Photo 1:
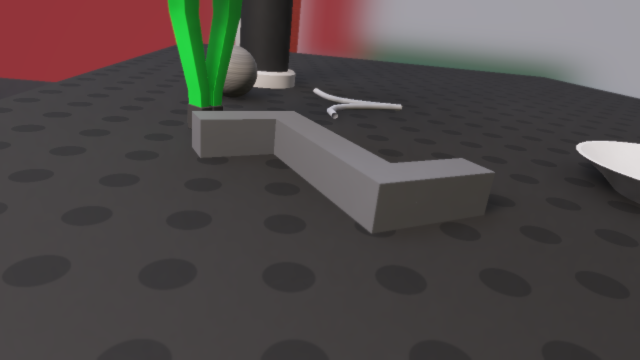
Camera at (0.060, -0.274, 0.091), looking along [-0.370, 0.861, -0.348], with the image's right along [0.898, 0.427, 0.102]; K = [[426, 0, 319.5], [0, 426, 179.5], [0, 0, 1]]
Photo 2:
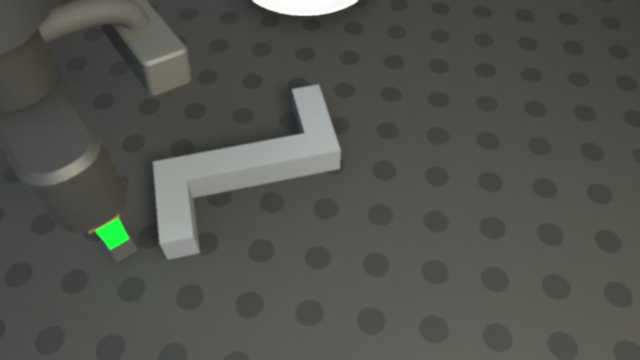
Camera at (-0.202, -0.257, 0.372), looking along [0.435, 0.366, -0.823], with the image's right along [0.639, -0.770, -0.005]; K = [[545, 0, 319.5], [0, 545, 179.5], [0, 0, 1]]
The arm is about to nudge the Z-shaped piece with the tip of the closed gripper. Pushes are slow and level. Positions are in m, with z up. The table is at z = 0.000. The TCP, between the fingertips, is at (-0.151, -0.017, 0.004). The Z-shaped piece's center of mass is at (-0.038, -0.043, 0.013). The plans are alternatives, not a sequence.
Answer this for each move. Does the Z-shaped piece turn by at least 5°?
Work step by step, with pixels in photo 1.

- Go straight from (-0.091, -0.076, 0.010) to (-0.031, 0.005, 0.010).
Center of mass: (323, 157)
Path: (220, 155) to (361, 148)
Looking along the push, its line passes 0.023 m left of the center of mass.
Pushing on the left turns it clockwise.
Answer: Yes.

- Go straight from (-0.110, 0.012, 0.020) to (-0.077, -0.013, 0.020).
Center of mass: (323, 157)
Path: (271, 112) to (292, 126)
Looking along the push, its line passes 0.001 m left of the center of mass.
That leaves almost no lever to turn it.
Answer: No.

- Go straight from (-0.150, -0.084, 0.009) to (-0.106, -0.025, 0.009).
Center of mass: (323, 157)
Path: (135, 138) to (248, 135)
Looking along the push, its line passes 0.066 m left of the center of mass.
Pushing on the left turns it clockwise.
Answer: Yes.

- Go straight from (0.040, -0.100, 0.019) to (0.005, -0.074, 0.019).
Center of mass: (323, 157)
Path: (432, 214) to (376, 179)
Looking along the push, its line passes 0.001 m right of the center of mass.
That leaves almost no lever to turn it.
Answer: No.
